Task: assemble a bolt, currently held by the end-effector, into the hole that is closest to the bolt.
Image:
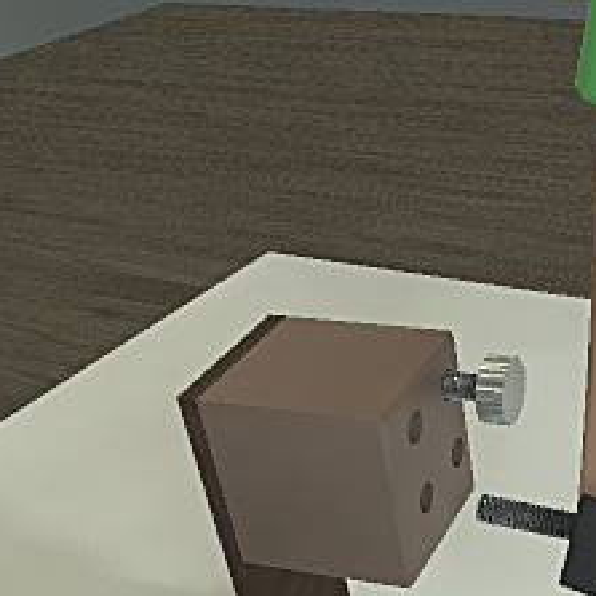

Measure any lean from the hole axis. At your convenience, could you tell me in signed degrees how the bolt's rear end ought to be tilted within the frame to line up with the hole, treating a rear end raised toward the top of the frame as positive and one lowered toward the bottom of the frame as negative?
+4°

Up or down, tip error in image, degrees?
Up 4°

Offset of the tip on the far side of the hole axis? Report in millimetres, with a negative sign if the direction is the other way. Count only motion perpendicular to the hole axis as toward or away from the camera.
-2.6

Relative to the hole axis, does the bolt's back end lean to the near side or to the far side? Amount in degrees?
4° to the far side

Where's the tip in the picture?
(480, 507)

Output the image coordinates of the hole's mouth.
(426, 497)

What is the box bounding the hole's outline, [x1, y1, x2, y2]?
[419, 481, 433, 514]

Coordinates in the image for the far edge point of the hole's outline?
(433, 498)

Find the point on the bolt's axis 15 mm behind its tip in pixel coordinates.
(533, 518)

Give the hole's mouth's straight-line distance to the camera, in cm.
31.7 cm

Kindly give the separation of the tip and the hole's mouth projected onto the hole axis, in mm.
17.1

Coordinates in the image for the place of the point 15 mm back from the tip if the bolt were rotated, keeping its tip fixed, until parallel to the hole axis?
(533, 514)

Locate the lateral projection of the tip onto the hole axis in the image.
(484, 505)

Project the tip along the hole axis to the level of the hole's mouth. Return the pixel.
(422, 499)
